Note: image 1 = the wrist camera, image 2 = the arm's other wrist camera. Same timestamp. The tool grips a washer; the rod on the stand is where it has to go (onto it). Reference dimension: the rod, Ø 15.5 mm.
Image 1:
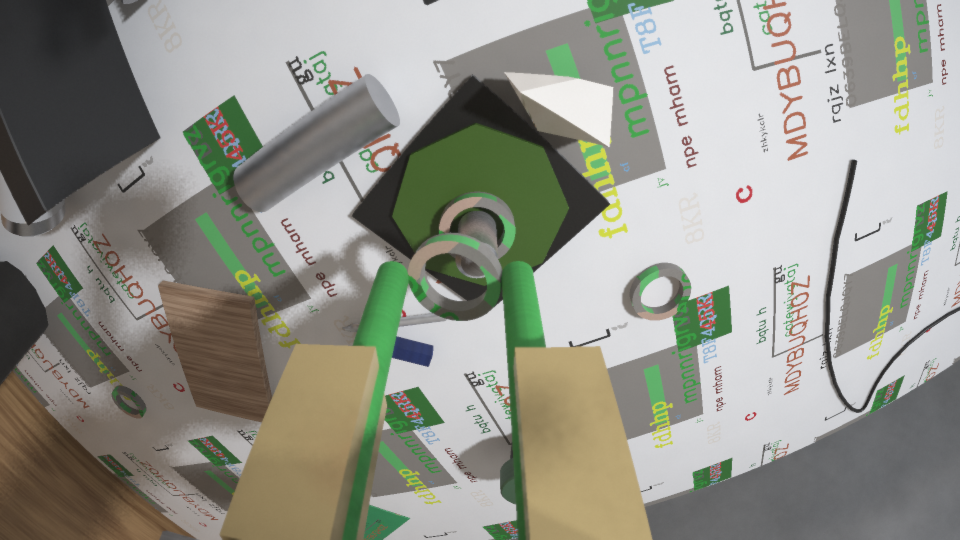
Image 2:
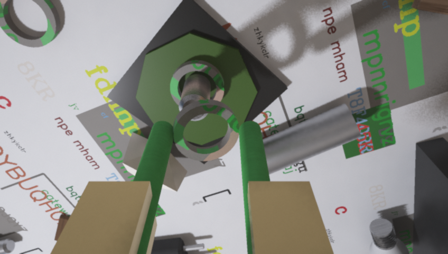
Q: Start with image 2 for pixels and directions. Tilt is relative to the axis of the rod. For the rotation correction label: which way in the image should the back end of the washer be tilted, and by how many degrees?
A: Left, 11°
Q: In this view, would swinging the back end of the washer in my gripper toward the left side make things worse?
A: No
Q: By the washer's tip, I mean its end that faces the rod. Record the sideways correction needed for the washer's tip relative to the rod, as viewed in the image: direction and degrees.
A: Right, 11°
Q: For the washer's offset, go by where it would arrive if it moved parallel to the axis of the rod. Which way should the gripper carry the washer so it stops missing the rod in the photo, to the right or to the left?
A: It should carry it to the left.
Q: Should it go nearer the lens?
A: Yes
